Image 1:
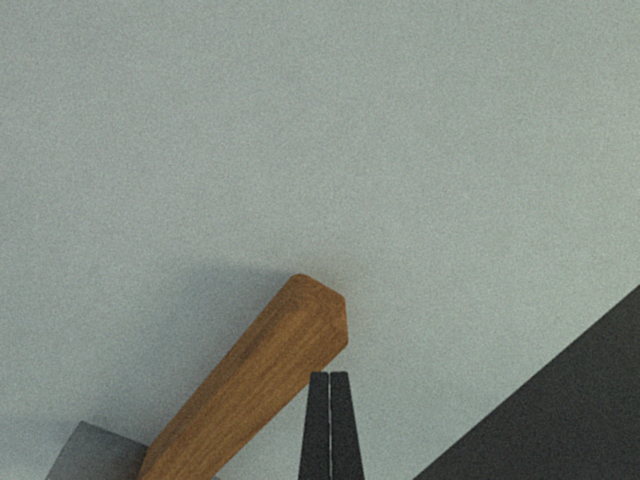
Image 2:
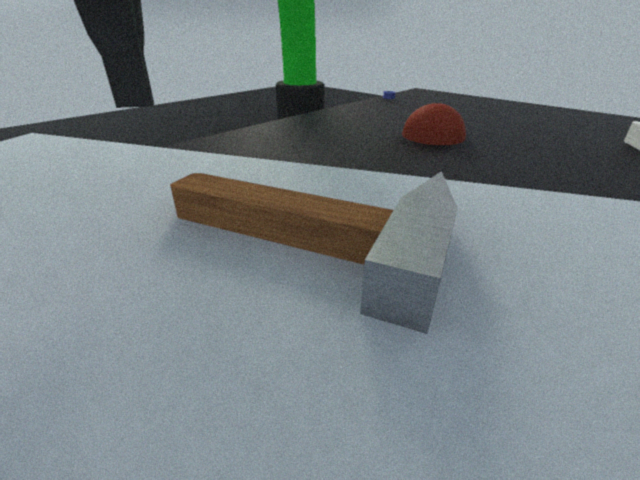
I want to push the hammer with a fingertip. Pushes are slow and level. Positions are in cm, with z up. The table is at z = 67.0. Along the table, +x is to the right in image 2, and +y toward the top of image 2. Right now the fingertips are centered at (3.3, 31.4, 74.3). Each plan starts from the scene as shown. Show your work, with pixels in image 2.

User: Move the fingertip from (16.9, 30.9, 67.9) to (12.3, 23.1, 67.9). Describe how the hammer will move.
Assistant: Center of mass: (405, 240)
Path: (349, 203) to (271, 269)
Looking along the push, its line passes 5.4 cm right of the center of mass.
Pushing on the right turns it counterclockwise.
Answer: It slides, and turns counterclockwise by about 50° (seen from above).

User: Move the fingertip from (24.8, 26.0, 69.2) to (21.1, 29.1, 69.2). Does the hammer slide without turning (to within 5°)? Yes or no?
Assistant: Center of mass: (405, 240)
Path: (492, 222) to (416, 198)
Looking along the push, its line passes 4.1 cm right of the center of mass.
Pushing on the right turns it counterclockwise.
Answer: No
